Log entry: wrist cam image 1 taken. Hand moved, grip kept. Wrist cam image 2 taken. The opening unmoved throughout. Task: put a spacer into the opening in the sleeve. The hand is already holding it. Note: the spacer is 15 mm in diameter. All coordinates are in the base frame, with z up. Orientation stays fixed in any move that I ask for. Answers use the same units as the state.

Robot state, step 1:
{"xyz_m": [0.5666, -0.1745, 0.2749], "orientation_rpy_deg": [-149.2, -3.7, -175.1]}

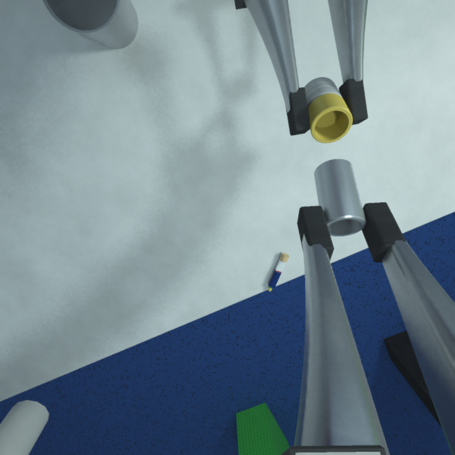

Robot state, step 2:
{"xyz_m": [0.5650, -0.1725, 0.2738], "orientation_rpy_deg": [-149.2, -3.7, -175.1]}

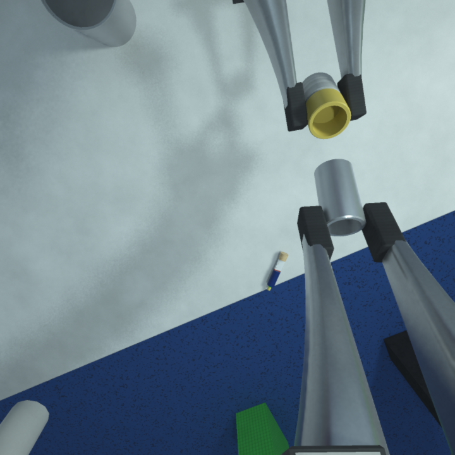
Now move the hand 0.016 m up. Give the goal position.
[0.5650, -0.1725, 0.2898]
